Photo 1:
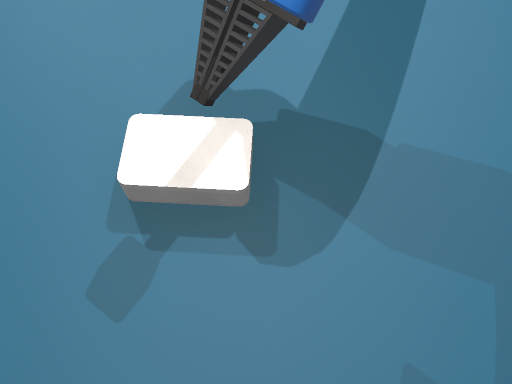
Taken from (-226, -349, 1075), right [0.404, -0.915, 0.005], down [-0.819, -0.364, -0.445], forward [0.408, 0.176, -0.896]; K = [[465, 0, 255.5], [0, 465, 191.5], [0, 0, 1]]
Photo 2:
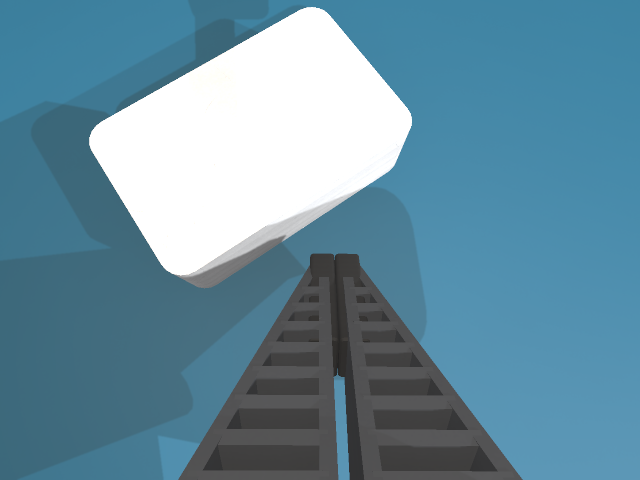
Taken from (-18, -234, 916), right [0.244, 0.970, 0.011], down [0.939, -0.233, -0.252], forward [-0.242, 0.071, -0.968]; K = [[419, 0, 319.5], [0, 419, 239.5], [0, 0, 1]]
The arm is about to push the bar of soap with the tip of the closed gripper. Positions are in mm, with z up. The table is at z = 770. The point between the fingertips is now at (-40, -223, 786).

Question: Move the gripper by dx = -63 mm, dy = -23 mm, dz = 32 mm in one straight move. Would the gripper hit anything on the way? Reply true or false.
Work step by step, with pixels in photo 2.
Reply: Path of the gripper's tip: (333, 270) to (200, 48)
Height above the table: 16 mm to 49 mm
After 18 mm, a finger hits the bar of soap at (282, 214).
Answer: true

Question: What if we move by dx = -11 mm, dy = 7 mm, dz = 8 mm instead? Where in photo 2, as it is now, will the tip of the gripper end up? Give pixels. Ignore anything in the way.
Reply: (347, 225)
